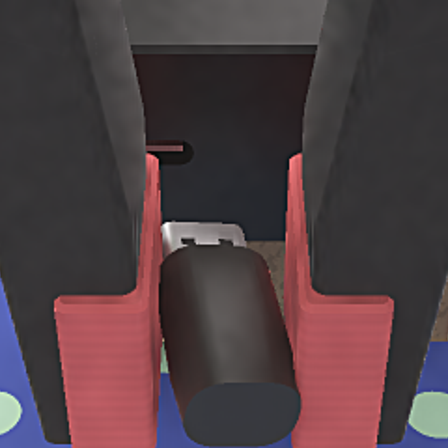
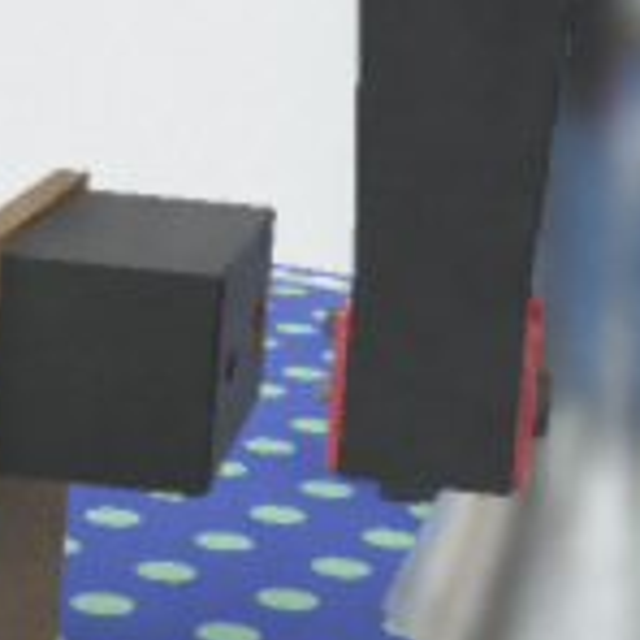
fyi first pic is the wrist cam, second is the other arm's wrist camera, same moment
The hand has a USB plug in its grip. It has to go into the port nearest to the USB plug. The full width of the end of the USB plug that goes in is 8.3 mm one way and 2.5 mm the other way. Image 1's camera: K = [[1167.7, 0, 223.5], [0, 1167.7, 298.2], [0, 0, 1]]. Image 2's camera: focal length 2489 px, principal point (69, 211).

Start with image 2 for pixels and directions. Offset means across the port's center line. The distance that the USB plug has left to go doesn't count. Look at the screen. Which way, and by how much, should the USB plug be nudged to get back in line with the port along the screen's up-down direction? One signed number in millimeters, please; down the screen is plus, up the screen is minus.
-2 mm
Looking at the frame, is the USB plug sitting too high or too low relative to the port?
Too low
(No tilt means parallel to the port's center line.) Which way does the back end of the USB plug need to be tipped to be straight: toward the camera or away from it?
The back end needs to be tipped toward the camera.
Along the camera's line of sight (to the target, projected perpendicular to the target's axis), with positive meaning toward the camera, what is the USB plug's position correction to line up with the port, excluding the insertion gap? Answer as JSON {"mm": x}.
{"mm": 6}
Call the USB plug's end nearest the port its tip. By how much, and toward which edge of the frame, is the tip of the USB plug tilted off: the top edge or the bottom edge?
2.1° toward the bottom edge
